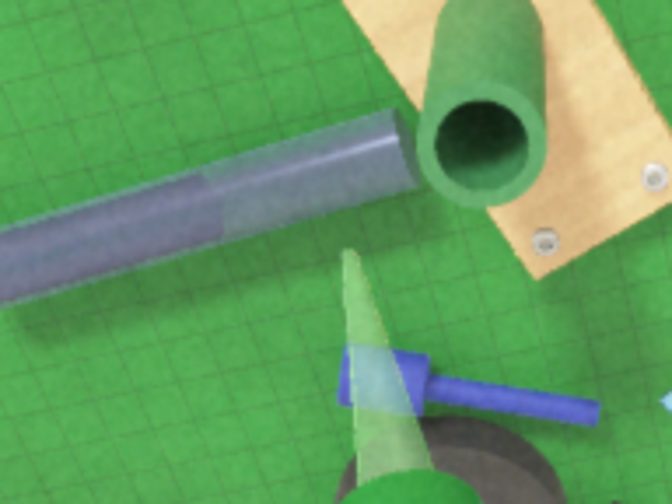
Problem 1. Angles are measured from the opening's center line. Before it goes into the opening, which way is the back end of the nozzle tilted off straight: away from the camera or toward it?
The back end is tilted 10° away from the camera.
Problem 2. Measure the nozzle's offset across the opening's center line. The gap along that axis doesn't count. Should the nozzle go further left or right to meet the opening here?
right
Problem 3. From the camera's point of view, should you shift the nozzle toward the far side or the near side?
The near side
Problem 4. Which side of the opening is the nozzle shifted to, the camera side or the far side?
The far side, 6 mm.
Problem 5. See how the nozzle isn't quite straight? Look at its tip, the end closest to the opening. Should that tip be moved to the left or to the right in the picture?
Right
